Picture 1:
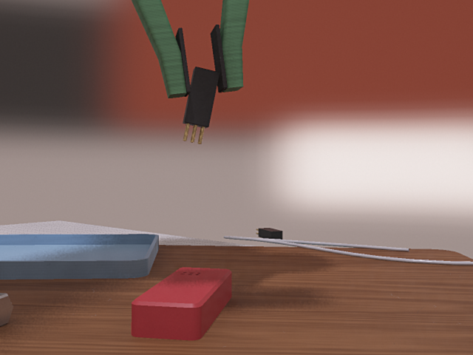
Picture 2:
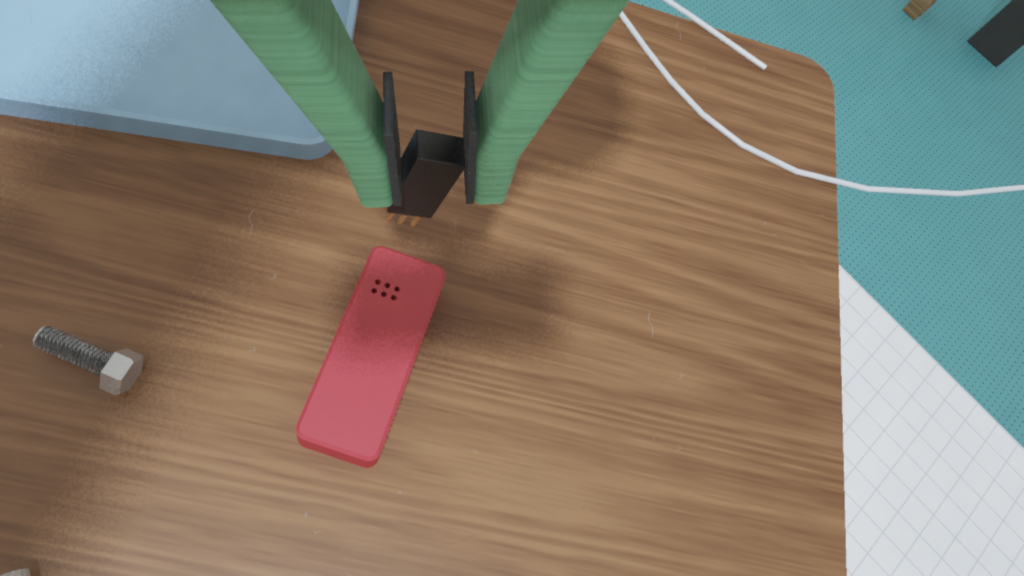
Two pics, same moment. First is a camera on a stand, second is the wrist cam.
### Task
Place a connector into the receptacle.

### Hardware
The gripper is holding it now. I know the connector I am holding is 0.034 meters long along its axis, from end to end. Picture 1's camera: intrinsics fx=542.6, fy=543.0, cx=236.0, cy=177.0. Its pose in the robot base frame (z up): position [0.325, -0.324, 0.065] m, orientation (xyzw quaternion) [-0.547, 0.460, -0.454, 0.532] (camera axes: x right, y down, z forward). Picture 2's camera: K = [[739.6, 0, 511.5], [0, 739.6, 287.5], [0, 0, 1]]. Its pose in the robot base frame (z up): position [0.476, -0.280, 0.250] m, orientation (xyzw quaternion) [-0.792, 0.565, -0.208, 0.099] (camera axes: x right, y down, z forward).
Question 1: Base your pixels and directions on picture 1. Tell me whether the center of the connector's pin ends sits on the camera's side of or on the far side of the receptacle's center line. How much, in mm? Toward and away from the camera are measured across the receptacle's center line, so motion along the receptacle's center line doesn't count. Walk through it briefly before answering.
Picture 1: tip at x=192, y=142, receptacle at x=190, y=273
Picture 2: tip at x=400, y=216, receptacle at x=385, y=289
Let g be the gap along the axis, d the offset away from picture 1's camera, and s the offset to the right in picture 1
s ≈ 0.2 mm
In picture 1 it looks 60.0 mm out along the axis: 0.98 g + 0.2 d = 60.0
In picture 2 it looks 19.7 mm out along the axis: 0.4 g + 0.92 d + 0.04 s = 19.7
Solving: g = 62.4 mm, d = -5.7 mm
Final answer: Camera's side, 5.7 mm
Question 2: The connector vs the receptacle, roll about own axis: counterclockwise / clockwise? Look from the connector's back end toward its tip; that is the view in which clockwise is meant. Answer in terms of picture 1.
Counterclockwise
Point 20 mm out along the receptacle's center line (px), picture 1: x=191, y=231
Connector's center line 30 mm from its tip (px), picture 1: x=204, y=79
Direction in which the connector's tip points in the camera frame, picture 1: [-0.20, 0.98, -0.01]
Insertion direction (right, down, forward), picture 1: [-0.01, 1.00, 0.02]
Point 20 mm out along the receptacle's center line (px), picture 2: x=389, y=265
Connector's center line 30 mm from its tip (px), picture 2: x=435, y=156
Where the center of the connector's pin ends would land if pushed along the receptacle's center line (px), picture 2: x=384, y=304
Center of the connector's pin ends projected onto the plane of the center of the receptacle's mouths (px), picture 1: x=191, y=275
